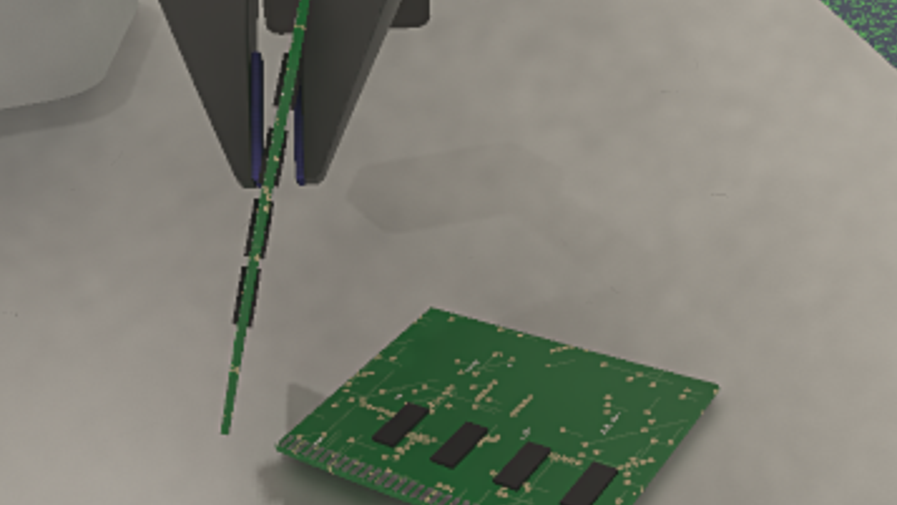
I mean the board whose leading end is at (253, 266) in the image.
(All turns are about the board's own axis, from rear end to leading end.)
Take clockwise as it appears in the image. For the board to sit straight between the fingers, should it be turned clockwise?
No
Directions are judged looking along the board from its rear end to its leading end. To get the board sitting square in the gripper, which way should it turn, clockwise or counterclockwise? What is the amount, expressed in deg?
Clockwise, 16°
